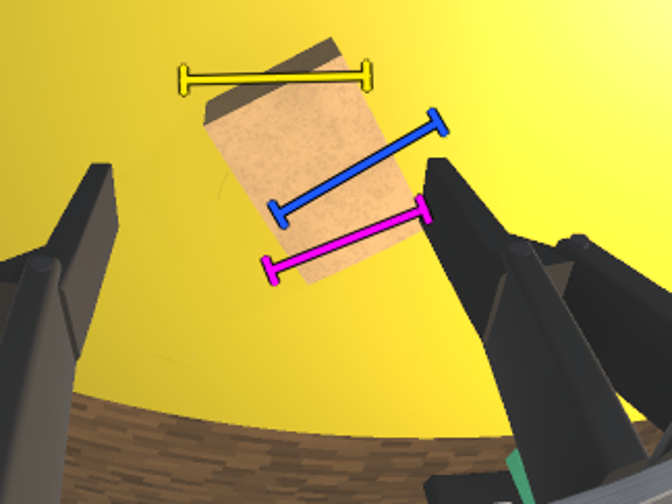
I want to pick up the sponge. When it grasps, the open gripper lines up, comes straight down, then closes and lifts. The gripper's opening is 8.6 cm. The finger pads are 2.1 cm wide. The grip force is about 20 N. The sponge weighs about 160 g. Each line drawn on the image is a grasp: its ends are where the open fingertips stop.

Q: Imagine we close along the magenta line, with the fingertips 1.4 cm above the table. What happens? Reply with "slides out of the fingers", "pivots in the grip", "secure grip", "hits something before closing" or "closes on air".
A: secure grip
